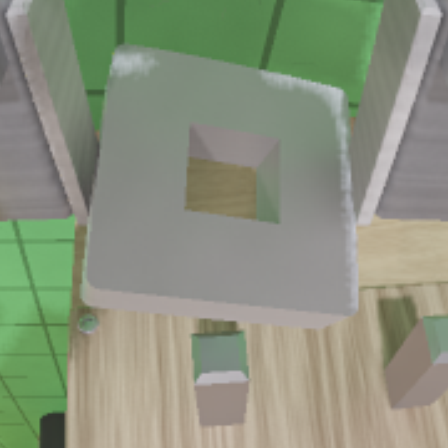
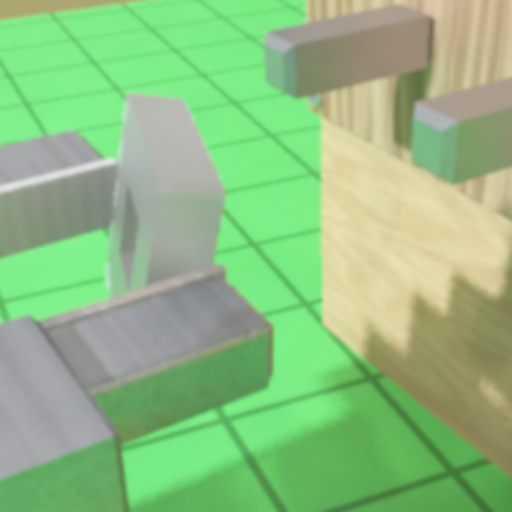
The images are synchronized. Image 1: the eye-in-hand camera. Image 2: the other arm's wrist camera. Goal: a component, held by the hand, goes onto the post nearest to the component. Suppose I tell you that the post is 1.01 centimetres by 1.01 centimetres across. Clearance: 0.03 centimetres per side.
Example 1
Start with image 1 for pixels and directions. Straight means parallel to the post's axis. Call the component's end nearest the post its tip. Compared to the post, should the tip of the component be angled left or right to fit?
Right.

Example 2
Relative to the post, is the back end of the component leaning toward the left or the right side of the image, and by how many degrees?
Toward the right side, 17 degrees

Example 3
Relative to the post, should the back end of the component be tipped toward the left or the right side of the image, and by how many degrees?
Toward the left side, 17 degrees

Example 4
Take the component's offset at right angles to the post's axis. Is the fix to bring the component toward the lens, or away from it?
Toward the lens, 3.8 mm.

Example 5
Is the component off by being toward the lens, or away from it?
Away from the lens, 3.8 mm.

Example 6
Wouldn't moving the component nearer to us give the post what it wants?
Yes

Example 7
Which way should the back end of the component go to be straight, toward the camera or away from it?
Away from the camera, by 13°.

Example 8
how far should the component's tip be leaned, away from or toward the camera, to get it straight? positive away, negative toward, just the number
-13°

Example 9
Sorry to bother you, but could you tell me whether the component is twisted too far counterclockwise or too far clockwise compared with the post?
Clockwise
